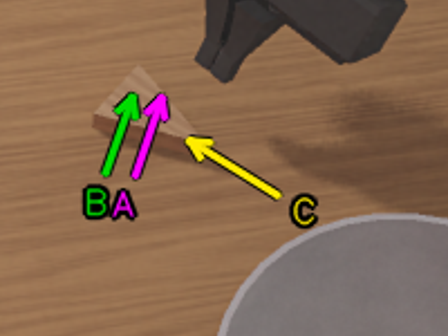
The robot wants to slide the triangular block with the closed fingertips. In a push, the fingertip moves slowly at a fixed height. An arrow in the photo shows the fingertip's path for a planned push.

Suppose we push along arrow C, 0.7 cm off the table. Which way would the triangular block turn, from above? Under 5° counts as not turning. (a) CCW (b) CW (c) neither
c
